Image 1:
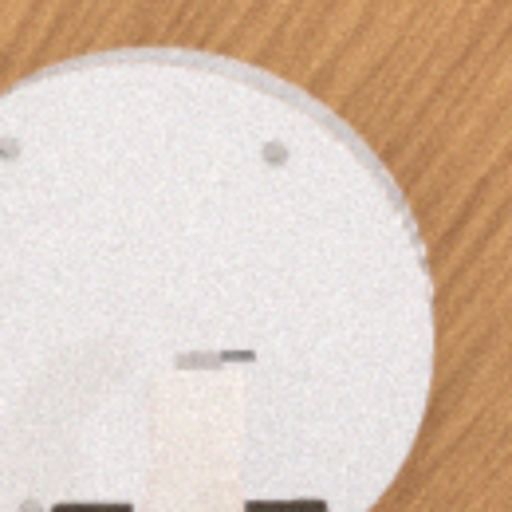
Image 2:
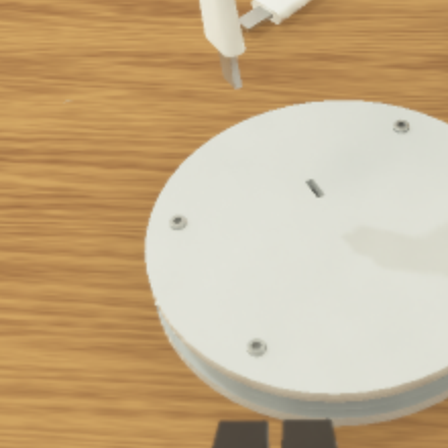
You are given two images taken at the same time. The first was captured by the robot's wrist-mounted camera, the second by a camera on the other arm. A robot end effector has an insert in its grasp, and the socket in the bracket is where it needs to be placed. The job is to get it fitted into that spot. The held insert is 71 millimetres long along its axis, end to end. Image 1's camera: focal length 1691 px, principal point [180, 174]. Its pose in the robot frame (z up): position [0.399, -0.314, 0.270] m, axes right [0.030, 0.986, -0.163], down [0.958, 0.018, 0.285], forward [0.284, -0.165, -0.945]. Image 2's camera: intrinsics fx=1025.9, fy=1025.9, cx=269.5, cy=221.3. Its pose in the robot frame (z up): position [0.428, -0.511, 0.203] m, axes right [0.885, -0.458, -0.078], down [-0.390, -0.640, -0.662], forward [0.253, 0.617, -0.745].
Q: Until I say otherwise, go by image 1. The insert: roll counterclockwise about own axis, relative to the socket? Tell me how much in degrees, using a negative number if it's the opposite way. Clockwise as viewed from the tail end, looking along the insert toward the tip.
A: 0
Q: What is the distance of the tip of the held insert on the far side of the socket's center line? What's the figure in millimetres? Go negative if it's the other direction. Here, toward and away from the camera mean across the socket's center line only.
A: -17.1
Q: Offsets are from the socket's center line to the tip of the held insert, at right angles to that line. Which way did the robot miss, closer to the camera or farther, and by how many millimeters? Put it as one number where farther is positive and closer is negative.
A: -17.1 mm
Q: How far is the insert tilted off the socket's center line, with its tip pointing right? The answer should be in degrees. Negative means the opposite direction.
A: -8
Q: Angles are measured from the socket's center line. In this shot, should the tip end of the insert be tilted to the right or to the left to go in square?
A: It should be tilted to the right.
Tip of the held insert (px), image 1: [198, 356]
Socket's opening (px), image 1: [235, 356]
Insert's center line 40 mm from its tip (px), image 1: [193, 493]
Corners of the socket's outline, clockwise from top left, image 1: [214, 349], [255, 350], [255, 363], [214, 361]
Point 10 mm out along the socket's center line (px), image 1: [226, 380]
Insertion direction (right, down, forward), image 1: [0.16, -0.29, 0.94]
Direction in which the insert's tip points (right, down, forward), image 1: [0.02, -0.29, 0.96]
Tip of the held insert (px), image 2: [232, 81]
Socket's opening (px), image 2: [315, 188]
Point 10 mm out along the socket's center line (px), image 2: [313, 160]
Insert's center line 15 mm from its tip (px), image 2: [221, 21]
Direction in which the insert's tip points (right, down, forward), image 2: [0.14, 0.75, 0.65]
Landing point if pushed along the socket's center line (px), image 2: [250, 213]
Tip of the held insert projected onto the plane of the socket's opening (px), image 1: [238, 254]
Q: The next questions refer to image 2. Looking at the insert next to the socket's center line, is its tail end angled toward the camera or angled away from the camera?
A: Away
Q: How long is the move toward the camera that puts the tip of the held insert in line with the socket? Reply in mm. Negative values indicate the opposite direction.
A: -6.3
